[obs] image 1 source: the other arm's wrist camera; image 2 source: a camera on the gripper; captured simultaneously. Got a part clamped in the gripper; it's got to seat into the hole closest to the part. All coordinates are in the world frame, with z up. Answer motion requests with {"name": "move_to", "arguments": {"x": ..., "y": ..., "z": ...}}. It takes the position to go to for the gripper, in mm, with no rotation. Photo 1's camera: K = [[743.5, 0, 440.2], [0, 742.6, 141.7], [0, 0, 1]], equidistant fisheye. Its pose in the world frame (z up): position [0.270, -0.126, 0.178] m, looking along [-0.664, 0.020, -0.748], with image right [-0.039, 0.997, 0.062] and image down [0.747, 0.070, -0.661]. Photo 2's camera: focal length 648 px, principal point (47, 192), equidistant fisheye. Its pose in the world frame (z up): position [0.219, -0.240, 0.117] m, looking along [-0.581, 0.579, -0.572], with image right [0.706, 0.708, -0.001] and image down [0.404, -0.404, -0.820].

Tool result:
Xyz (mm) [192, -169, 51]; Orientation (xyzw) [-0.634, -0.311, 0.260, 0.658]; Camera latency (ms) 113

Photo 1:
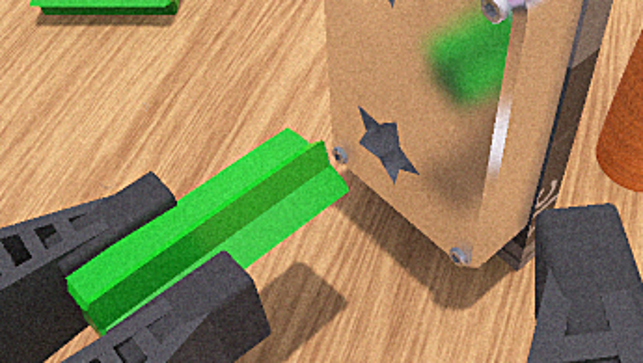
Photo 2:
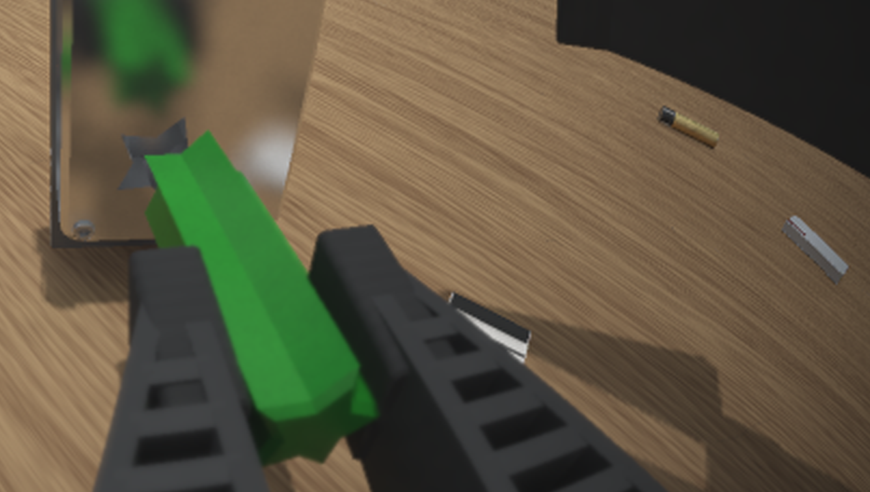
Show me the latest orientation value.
[-0.634, -0.311, 0.260, 0.658]

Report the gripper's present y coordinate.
-169 mm

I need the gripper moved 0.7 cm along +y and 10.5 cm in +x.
{"name": "move_to", "arguments": {"x": 297, "y": -162, "z": 51}}
